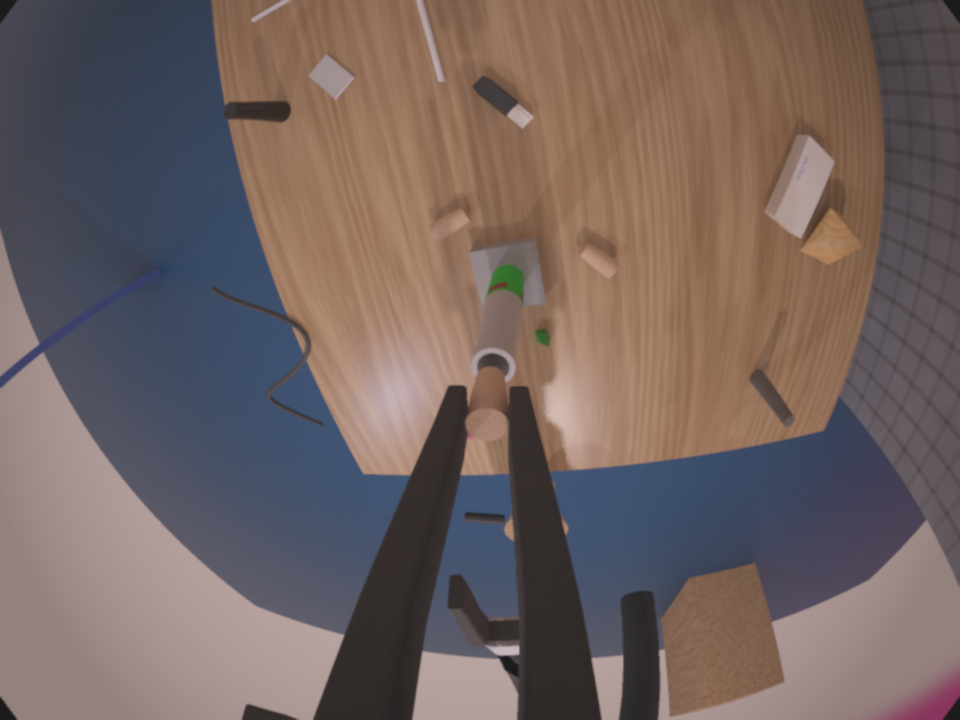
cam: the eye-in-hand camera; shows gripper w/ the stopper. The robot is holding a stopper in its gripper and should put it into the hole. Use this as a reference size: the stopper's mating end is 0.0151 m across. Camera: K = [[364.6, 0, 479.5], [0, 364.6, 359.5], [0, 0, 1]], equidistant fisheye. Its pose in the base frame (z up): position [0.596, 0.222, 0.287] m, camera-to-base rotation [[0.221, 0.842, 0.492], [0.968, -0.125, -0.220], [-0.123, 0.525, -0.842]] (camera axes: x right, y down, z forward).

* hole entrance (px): (493, 367)
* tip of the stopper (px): (490, 378)
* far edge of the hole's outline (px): (490, 380)
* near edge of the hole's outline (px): (495, 353)
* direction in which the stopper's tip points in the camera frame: [0.07, -0.52, 0.85]
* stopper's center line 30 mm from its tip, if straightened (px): (482, 425)
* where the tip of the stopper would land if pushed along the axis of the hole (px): (493, 360)

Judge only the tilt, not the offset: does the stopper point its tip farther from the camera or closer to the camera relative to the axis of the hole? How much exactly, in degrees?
farther, 1 degree

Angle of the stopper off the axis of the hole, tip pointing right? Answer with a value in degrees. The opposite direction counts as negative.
-3

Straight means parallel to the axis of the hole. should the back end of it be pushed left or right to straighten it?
left

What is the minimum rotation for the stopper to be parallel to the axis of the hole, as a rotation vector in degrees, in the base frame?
[3, 0, 0]

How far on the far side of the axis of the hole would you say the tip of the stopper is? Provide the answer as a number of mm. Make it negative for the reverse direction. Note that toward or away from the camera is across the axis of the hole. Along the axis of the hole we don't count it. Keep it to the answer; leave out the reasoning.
-3.6

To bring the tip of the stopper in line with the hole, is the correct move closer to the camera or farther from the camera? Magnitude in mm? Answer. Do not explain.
farther, 3.6 mm

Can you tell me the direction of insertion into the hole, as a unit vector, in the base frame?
[0.00, 0.00, -1.00]

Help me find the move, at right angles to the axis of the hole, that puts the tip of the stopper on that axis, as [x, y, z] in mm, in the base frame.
[3.5, -1.0, 0.0]

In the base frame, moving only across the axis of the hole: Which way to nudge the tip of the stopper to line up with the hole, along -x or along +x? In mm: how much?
+x, 3.5 mm
